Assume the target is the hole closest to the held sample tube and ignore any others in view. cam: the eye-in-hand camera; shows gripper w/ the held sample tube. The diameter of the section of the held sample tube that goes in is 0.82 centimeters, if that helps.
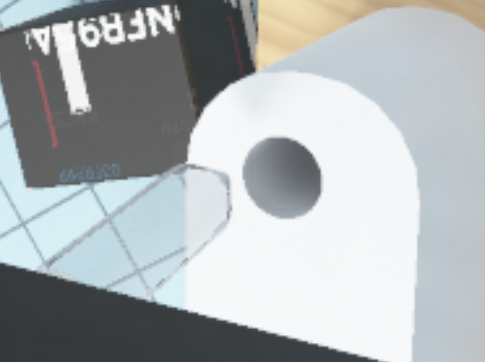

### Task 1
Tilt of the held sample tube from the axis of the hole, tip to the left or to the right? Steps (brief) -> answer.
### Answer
Tip at (221, 180)
20 mm back along its center line: (138, 247)
If it were straight, that would be at (126, 239)
The difference has a component of 12.0 px to the right
At about 9.76 px/mm, that's 12.0 / 9.76 = 1.2 mm
Its tail end leans asin(1.2 / 20) = 3° that way, so its tip points to the left
Answer: Left

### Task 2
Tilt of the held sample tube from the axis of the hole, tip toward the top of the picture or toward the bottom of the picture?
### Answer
Up

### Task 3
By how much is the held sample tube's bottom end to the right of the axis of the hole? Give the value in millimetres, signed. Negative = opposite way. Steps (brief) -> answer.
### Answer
Tip at (221, 180), hole at (281, 178)
Gap along the axis ≈ 7.4 mm
Pushed straight in, it lands at (251, 161)
Its miss has a component of 31.5 px to the left
Scale that way ≈ 8.75 px/mm
Offset = 31.5 / 8.75 = 3.6 mm
Answer: -3.6

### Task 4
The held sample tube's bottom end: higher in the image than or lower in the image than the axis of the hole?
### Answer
Higher
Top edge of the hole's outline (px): (283, 136)
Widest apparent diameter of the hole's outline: 86 px
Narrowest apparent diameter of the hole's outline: 76 px
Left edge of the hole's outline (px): (242, 171)
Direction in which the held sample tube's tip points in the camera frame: [0.45, -0.30, 0.84]
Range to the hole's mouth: 15.8 cm
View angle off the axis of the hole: 29 deg
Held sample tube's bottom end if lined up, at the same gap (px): (252, 197)
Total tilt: 4 deg
